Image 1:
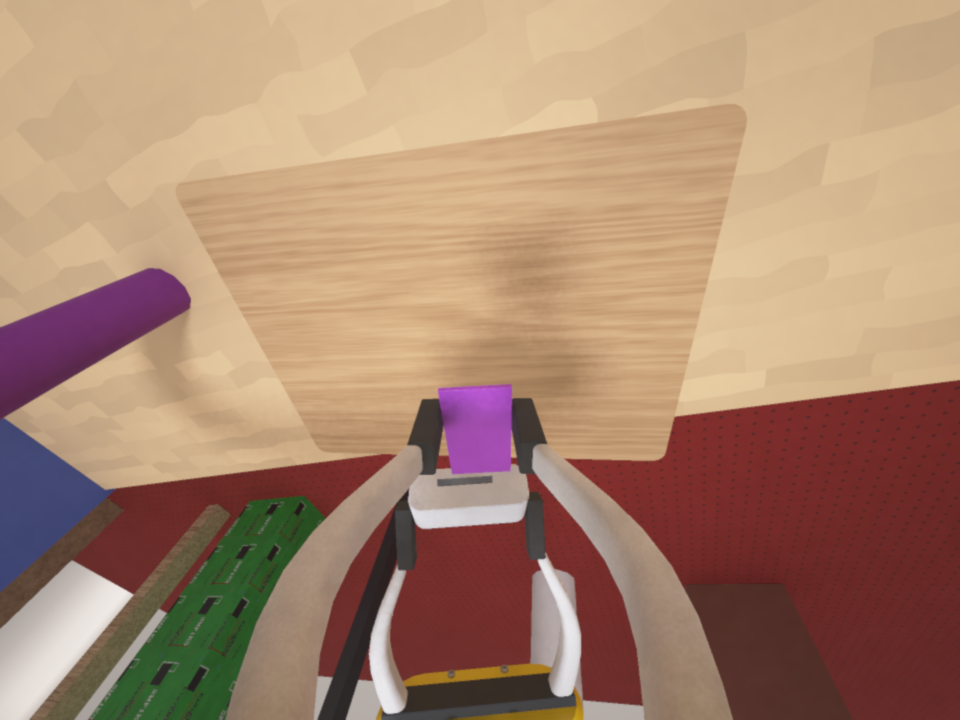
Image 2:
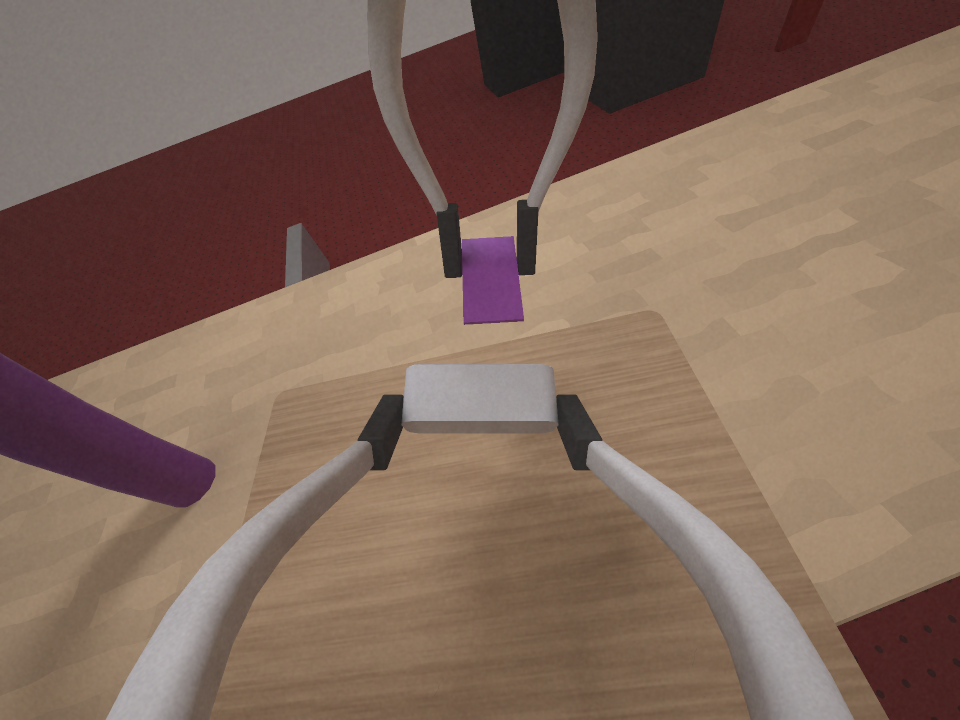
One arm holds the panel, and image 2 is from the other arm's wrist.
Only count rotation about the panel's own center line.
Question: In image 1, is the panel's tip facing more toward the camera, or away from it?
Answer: away
